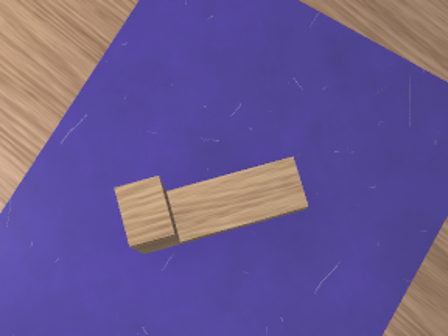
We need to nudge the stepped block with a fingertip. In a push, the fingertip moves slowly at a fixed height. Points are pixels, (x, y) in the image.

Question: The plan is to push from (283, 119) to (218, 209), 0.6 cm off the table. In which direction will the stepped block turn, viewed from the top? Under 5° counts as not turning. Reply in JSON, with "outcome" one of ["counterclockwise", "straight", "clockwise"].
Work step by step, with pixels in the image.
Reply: In the image, it goes mostly down.
The center of mass is at (190, 210).
The push's line passes right of the center of mass.
Pushing down, right of the center of mass, turns it clockwise.
Answer: {"outcome": "clockwise"}
